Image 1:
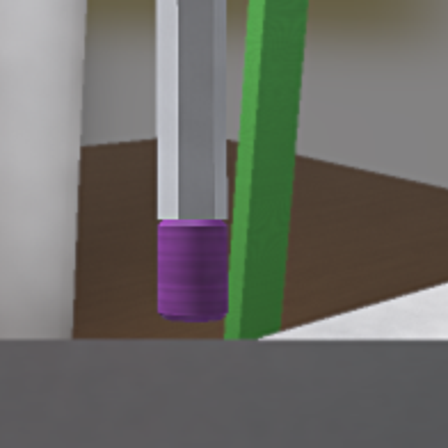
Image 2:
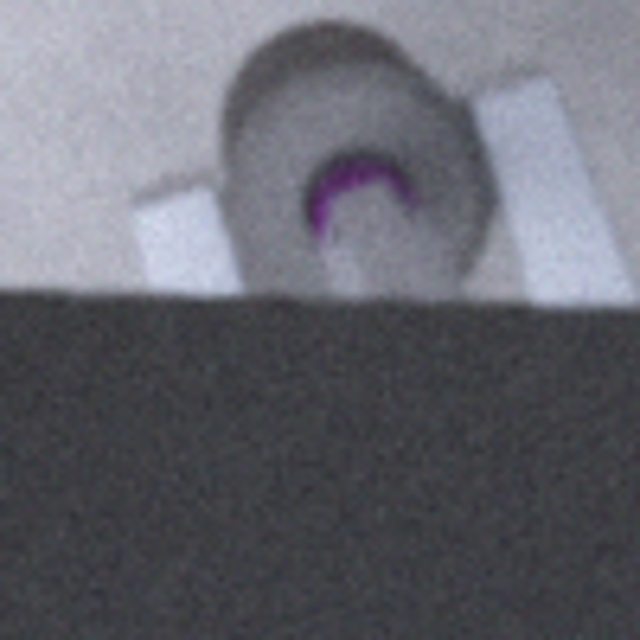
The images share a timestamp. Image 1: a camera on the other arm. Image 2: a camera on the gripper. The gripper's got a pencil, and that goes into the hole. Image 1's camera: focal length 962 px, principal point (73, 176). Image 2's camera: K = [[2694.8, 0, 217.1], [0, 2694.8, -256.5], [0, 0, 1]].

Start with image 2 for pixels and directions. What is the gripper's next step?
It's lined up and straight, so slide it straight in.
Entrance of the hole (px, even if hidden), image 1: (192, 354)
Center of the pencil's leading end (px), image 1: (192, 318)
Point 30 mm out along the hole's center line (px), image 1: (191, 153)
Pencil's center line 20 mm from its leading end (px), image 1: (192, 184)
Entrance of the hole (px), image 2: (359, 203)
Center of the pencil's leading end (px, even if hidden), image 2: (363, 211)
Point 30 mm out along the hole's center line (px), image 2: (379, 248)
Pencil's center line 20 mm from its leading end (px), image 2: (376, 241)
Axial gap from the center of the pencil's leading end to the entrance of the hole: 5 mm
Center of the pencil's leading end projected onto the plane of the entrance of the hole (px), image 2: (360, 203)
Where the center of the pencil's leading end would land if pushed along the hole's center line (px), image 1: (192, 354)

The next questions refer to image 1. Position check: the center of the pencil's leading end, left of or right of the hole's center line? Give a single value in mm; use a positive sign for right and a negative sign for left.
0

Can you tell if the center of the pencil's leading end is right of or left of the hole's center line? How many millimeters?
0 mm
